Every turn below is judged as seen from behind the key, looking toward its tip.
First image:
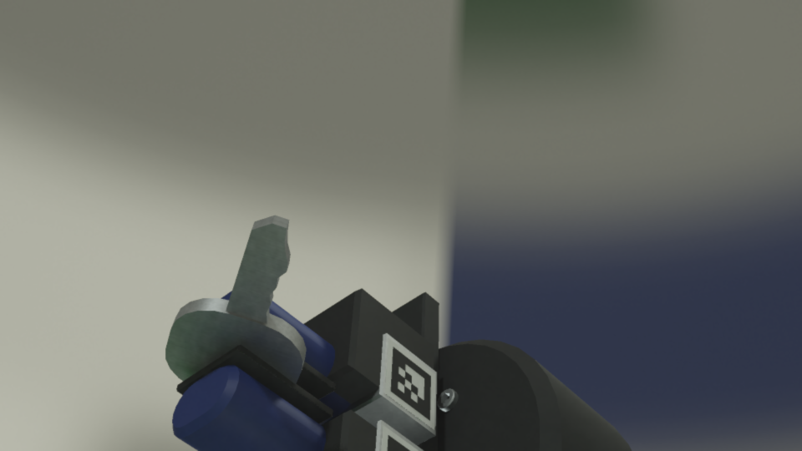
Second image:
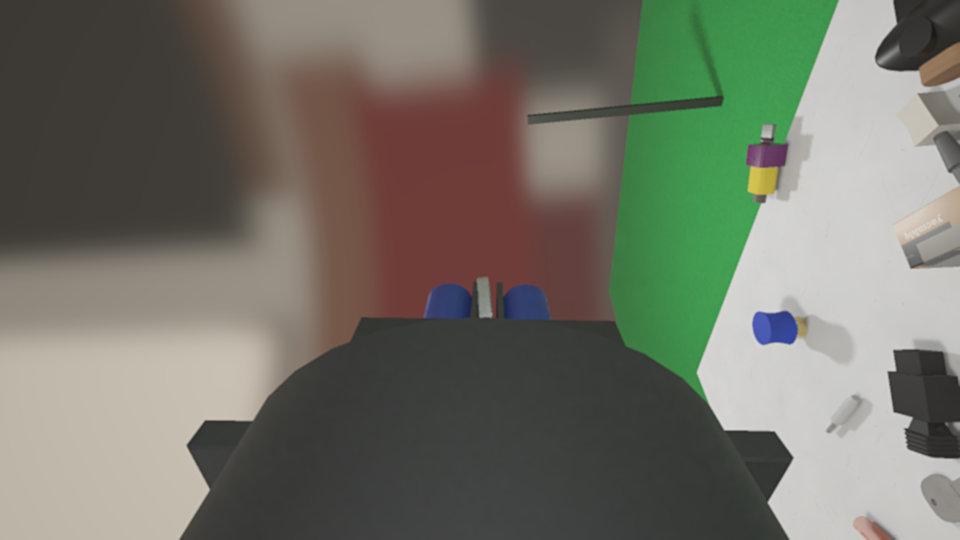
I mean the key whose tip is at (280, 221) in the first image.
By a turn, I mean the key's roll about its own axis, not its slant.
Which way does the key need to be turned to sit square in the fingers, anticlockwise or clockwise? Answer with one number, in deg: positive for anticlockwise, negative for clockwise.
-5

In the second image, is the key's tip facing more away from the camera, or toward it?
Away
